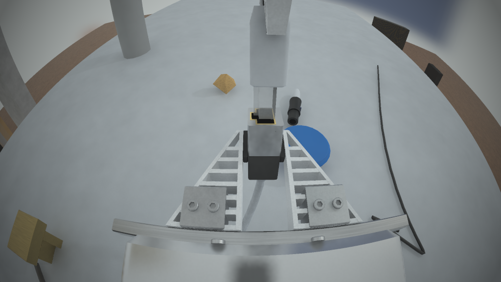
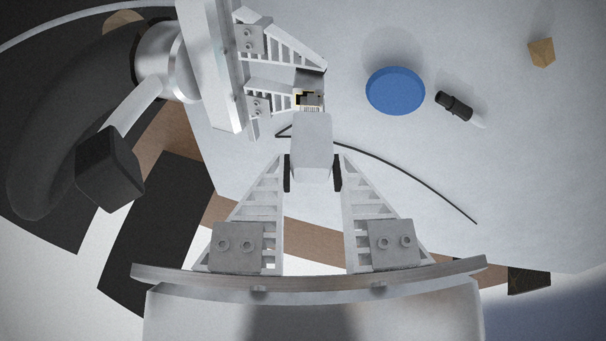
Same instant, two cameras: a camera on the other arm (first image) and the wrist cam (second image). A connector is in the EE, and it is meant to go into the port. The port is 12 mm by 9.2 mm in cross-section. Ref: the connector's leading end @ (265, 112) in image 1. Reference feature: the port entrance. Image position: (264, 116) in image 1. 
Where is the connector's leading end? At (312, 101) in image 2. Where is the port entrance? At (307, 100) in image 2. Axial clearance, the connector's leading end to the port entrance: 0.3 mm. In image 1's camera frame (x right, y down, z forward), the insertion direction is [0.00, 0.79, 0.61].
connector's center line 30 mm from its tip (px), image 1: (268, 43)
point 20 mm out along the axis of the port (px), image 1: (266, 71)
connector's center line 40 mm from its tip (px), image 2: (311, 166)
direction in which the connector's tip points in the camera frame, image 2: [0.03, -0.83, 0.56]
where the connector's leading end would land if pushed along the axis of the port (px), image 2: (312, 101)
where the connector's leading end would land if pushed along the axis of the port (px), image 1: (265, 113)
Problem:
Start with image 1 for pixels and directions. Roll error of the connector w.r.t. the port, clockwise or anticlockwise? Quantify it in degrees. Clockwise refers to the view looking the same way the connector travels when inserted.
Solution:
anticlockwise, 0.1°
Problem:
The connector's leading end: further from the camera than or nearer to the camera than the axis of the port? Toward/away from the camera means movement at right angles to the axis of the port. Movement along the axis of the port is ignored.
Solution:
further
